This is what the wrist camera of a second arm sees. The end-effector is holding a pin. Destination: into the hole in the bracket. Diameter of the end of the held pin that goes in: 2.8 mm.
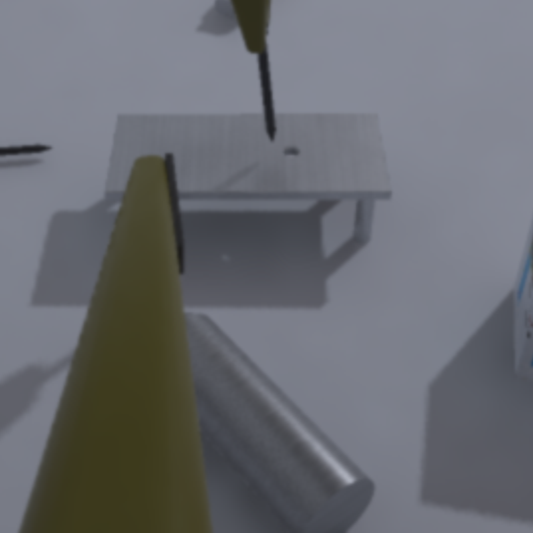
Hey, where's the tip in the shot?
x=272, y=142
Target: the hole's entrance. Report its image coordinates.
x=290, y=151
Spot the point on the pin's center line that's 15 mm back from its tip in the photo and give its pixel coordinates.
x=267, y=98
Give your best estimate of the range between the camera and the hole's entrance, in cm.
26.5 cm
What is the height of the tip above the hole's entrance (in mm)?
3.9
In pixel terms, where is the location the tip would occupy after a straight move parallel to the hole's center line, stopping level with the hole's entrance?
x=272, y=153
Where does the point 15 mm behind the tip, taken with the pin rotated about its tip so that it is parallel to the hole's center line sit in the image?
x=273, y=96
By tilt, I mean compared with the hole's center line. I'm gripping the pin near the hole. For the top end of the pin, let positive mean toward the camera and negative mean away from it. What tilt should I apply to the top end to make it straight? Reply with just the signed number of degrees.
-4
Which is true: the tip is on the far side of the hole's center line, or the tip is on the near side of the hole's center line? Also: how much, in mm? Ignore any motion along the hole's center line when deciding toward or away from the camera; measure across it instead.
1.2 mm to the near side
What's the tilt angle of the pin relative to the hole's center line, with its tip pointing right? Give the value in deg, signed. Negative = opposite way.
6
